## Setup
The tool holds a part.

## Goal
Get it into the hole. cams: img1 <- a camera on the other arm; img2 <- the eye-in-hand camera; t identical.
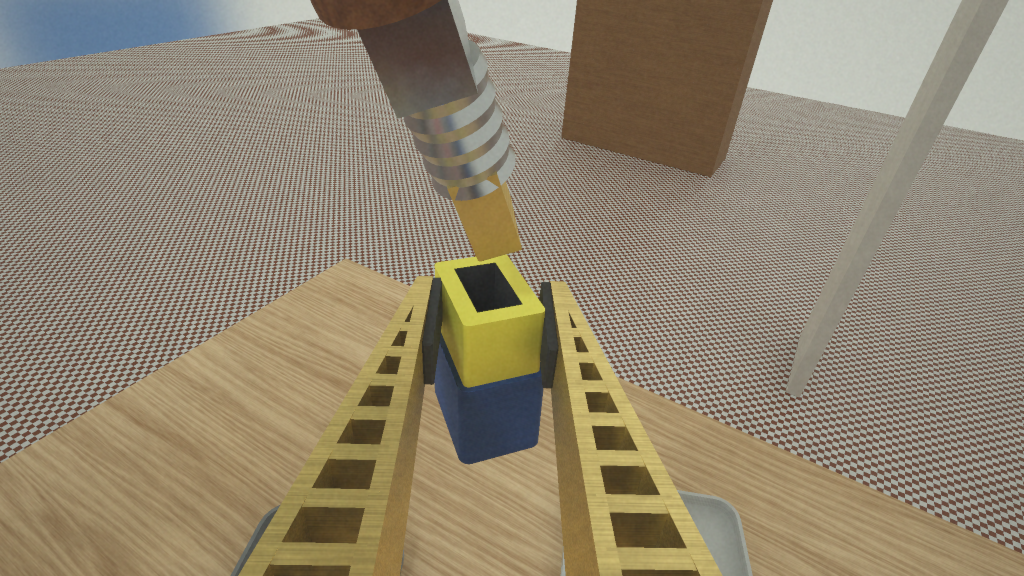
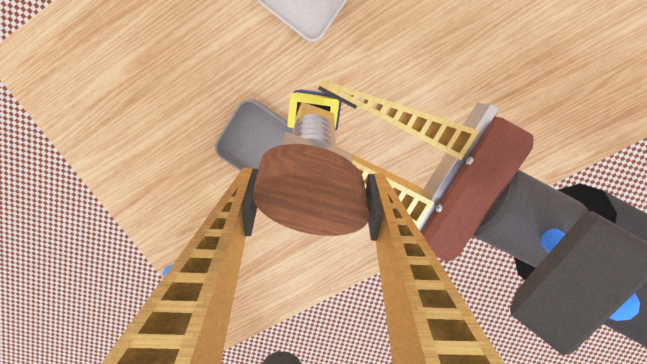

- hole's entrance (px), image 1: [486, 285]
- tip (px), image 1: [496, 230]
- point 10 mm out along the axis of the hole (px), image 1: [487, 250]
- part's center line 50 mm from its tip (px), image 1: [413, 6]
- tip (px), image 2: [314, 114]
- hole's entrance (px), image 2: [312, 113]
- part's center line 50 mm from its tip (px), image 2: [313, 167]
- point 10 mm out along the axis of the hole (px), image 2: [311, 115]
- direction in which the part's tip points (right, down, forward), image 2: [-0.01, -0.61, 0.79]
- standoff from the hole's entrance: 16.6 mm
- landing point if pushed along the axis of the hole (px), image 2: [317, 112]
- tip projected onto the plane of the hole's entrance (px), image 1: [494, 290]
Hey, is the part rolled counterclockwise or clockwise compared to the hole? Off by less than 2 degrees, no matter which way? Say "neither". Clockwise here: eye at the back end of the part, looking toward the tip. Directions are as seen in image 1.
clockwise
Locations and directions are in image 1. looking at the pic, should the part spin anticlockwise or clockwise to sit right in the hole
anticlockwise
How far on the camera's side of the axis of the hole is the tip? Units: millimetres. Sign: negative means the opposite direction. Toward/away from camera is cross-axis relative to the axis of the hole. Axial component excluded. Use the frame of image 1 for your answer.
2.0
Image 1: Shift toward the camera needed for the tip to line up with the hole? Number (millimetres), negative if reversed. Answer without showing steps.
-2.0
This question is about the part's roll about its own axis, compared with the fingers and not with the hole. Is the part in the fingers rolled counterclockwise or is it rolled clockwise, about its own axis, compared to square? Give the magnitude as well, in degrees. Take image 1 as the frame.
clockwise, 18 degrees
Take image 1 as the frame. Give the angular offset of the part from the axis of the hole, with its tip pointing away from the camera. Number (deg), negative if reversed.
13
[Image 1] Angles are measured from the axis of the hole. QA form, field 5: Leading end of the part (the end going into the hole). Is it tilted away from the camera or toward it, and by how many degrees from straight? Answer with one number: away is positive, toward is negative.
13°
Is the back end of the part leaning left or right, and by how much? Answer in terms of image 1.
Left, 17°
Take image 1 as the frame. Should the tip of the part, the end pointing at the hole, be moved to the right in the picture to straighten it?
No
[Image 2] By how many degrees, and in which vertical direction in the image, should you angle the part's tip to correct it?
21° down
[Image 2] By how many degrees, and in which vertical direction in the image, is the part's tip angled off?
21° up
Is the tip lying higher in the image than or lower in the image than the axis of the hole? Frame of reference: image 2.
higher
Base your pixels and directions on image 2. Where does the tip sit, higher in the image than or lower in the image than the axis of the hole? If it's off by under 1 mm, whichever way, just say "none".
none
